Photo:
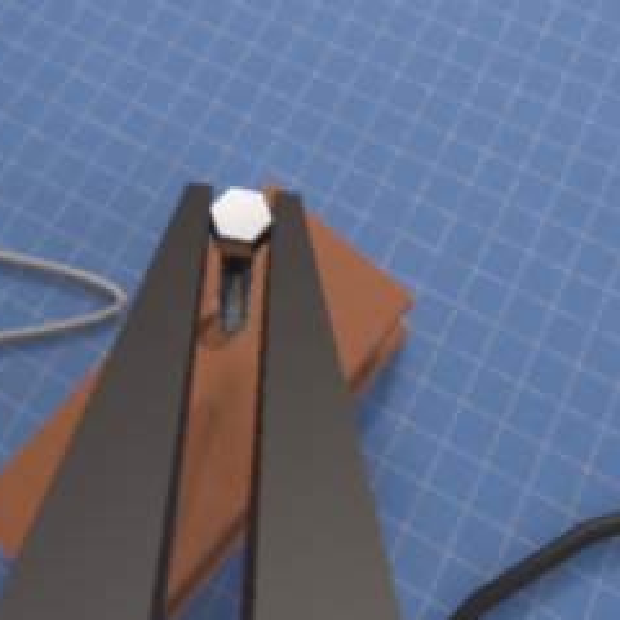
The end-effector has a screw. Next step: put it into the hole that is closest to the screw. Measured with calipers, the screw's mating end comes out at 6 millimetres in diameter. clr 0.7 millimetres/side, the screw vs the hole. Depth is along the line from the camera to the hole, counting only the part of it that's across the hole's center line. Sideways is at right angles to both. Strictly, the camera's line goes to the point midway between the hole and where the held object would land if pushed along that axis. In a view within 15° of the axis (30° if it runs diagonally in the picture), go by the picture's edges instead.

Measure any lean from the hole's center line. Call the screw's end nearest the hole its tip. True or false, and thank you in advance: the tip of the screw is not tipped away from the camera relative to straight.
True

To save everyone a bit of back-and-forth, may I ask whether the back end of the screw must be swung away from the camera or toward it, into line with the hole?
Toward

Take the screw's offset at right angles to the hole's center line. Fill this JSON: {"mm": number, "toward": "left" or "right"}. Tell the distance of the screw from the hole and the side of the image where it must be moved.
{"mm": 3, "toward": "left"}

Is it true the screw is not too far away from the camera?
Yes

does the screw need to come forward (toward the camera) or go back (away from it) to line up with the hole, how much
back, 2 mm

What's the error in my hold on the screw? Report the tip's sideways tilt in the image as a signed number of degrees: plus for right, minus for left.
-11.7°

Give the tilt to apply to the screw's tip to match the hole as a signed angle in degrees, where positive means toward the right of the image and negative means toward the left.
+11.7°

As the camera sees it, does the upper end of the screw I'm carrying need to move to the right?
No
